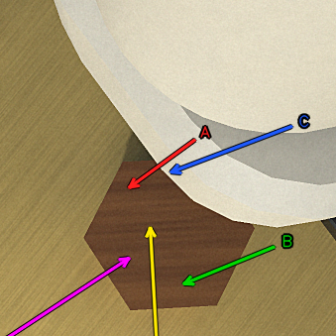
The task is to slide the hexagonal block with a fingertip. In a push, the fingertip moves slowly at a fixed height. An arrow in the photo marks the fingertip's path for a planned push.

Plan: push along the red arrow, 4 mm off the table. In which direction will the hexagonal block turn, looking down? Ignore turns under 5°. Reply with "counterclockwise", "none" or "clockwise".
counterclockwise

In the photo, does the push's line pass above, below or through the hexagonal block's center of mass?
Above it

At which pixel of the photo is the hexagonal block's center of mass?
(166, 235)

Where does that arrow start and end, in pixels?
From (194, 140) to (129, 187)
